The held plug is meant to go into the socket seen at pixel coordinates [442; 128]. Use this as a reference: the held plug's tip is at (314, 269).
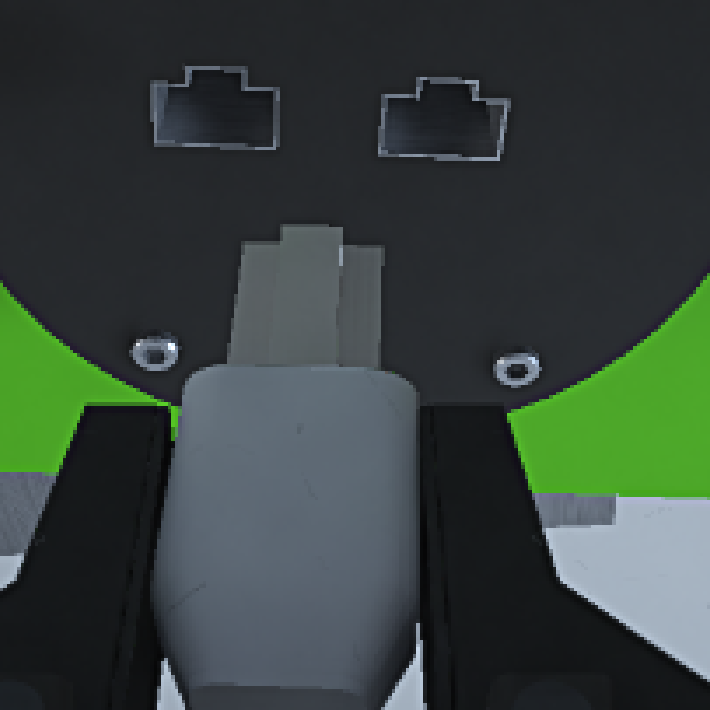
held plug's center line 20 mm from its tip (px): (297, 472)
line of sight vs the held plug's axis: 48 degrees
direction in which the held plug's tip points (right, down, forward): [0.04, -0.64, 0.76]
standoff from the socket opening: 24 mm
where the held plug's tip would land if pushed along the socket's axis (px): (318, 106)
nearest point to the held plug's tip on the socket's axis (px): (460, 291)

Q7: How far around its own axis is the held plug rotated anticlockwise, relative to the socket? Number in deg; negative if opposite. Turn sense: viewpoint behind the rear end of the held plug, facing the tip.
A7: 3

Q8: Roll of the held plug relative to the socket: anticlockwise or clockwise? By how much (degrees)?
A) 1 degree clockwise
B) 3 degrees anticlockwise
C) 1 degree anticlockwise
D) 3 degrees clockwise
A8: B

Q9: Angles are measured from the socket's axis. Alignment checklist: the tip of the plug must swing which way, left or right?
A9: left

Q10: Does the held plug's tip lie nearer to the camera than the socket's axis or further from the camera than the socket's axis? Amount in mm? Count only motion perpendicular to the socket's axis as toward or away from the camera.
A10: 3 mm nearer

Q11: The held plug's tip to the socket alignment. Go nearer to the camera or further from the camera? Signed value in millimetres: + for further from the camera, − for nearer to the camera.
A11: 3

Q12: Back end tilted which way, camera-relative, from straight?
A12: Away from the camera.
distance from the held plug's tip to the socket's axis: 13 mm
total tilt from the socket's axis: 6 degrees
